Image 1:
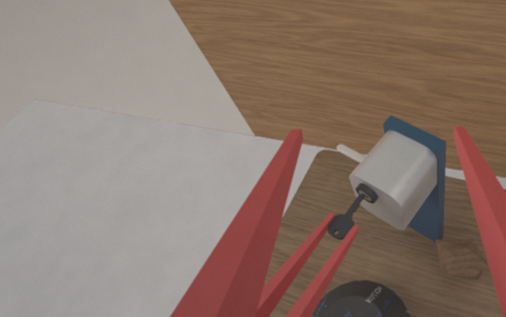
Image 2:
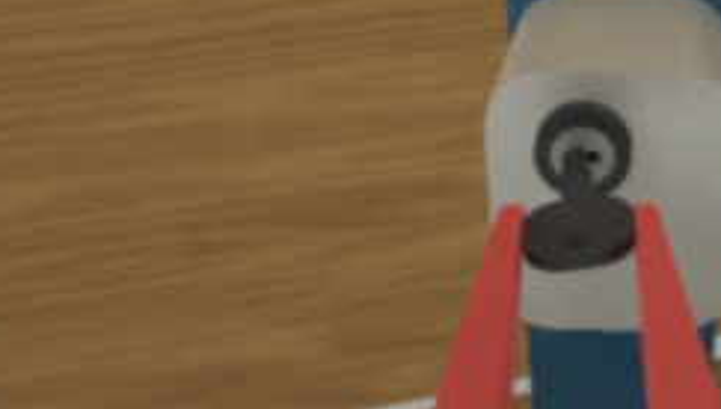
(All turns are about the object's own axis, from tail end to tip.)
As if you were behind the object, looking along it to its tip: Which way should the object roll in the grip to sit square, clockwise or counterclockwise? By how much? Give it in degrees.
Clockwise, 7°
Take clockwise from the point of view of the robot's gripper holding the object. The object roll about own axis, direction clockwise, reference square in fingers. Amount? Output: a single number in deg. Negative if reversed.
-7
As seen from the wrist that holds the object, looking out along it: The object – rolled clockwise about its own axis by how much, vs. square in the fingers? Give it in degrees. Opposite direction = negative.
-7
